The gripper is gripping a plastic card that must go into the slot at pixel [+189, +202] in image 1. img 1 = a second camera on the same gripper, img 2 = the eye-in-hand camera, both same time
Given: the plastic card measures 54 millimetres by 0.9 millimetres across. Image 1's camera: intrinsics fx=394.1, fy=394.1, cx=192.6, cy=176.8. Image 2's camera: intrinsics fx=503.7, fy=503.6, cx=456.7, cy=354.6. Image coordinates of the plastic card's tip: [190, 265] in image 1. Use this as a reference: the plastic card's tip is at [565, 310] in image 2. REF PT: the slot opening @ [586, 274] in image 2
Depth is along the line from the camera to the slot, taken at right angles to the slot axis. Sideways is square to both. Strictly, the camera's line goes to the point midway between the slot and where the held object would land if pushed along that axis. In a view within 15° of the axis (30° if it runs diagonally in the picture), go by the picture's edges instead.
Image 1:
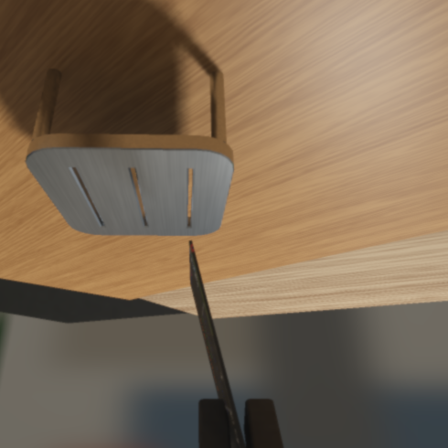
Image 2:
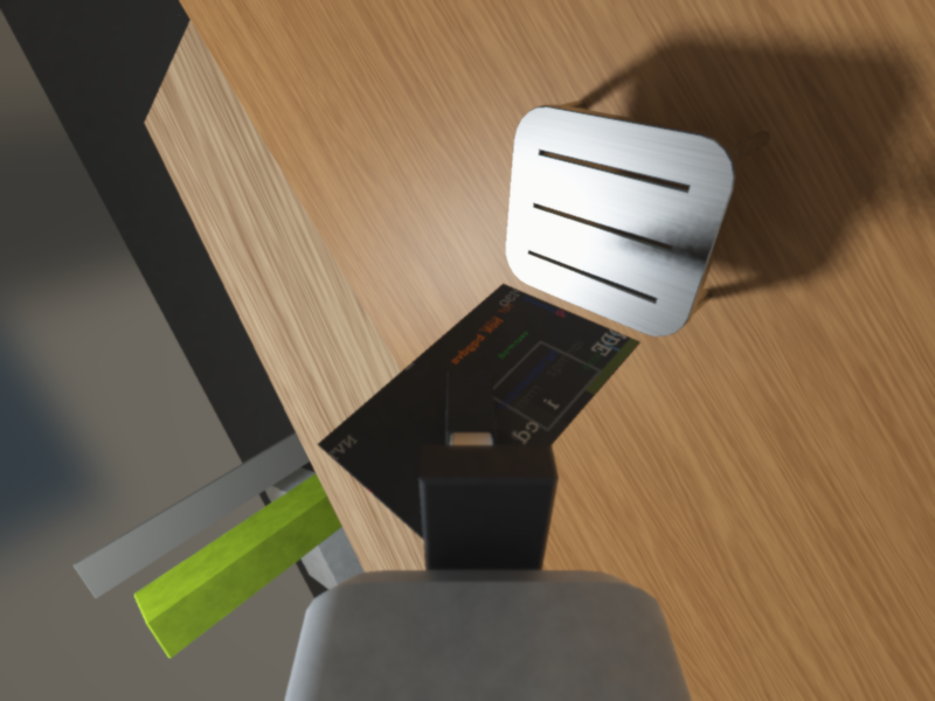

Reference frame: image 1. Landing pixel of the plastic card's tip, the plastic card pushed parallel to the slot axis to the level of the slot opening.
[190, 193]
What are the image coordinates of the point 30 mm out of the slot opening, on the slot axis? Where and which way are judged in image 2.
[539, 303]
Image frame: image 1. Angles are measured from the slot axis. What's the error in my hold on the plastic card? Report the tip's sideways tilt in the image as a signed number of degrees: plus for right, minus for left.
-14°
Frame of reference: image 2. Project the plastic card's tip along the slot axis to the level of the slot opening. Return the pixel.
[606, 282]
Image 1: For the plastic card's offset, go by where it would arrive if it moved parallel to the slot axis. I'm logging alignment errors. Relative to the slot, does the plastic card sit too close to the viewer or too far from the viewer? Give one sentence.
It sits too close to the viewer.
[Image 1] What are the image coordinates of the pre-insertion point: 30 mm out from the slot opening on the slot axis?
[189, 280]
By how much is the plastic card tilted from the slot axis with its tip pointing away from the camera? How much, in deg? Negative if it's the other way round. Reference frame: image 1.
0
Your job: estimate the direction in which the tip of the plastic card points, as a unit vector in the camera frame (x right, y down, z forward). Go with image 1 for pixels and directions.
[-0.24, -0.86, 0.44]
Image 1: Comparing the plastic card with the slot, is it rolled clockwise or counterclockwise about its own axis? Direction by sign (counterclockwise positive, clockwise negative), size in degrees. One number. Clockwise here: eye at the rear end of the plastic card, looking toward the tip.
1
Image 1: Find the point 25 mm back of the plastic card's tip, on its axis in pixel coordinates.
[210, 342]
